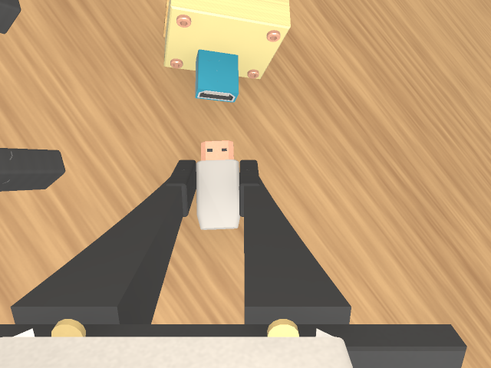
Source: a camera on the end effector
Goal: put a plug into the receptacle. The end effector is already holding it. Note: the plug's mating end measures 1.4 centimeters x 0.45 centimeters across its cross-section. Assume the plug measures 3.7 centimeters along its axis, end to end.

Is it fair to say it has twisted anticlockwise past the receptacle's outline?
Yes
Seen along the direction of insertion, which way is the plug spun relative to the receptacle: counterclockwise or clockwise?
It's spun counterclockwise.
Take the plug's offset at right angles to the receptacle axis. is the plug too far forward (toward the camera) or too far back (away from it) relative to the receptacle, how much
too far back, 3 mm
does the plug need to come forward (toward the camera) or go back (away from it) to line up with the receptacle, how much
forward, 3 mm
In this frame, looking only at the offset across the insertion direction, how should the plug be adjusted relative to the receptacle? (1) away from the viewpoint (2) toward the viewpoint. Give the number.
2
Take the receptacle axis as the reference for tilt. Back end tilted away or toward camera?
away
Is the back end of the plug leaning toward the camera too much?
No
